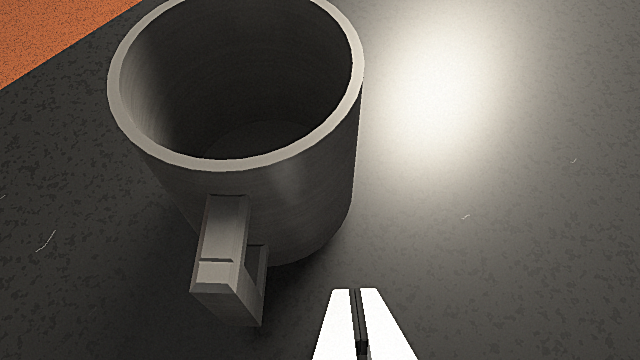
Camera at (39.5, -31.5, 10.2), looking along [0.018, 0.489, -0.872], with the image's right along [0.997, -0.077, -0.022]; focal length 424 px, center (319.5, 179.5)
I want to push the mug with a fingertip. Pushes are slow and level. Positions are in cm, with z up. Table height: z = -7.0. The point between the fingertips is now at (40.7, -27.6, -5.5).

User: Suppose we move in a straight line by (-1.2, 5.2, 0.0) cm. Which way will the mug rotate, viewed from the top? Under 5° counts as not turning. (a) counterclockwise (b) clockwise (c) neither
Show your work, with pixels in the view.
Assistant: The push goes from (354, 294) to (311, 176).
In the view, it goes mostly up.
The center of mass is at (257, 159). Projected to the push's height, it's at (263, 182).
The push's line passes right of the center of mass.
Pushing up, right of the center of mass, turns it counterclockwise.
Answer: a
